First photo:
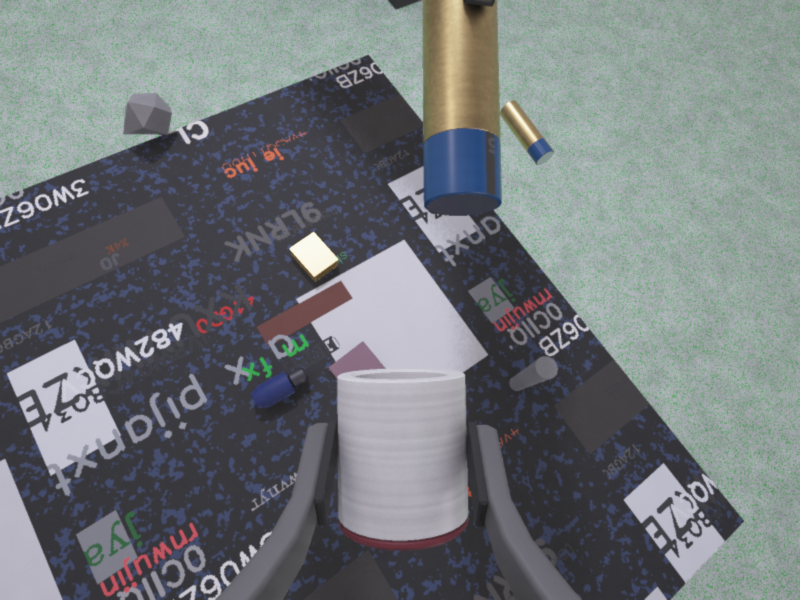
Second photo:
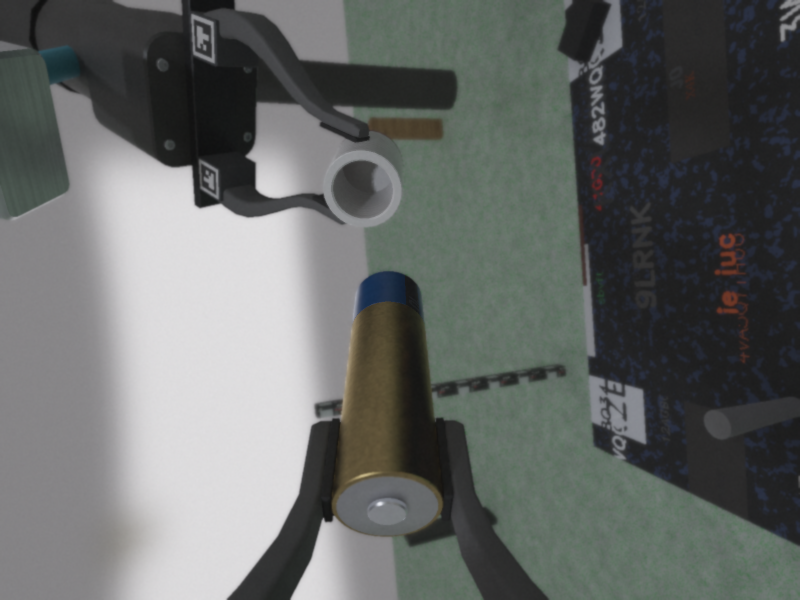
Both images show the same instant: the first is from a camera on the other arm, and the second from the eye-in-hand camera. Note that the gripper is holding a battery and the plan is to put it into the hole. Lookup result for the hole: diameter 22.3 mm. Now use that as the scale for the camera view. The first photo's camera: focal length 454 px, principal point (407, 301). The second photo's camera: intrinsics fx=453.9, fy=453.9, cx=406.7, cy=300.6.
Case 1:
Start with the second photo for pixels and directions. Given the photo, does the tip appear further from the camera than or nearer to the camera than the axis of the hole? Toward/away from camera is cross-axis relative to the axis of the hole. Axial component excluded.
Further
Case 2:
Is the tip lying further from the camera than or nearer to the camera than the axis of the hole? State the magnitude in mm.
Further, 17.7 mm
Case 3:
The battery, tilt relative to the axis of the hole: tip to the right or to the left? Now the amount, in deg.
Left, 1.9°
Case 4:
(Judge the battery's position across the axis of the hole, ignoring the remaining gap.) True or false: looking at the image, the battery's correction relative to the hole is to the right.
False
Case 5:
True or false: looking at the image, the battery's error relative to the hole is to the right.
True
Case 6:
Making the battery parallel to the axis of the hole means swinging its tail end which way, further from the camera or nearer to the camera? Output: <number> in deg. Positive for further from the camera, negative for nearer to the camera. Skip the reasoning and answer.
-0.8
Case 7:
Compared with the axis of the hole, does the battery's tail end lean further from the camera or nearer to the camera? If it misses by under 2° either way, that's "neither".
neither
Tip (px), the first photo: (462, 206)
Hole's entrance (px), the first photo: (401, 373)
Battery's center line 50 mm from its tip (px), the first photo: (459, 32)
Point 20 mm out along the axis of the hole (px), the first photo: (399, 288)
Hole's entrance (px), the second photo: (362, 191)
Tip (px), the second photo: (388, 299)
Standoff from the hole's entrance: 43.3 mm
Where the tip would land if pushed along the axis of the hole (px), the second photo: (392, 239)
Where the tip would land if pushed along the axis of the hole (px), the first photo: (466, 367)
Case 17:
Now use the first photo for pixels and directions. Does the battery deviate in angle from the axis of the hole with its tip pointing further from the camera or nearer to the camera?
Nearer
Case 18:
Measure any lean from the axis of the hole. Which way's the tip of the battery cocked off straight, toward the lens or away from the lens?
Toward
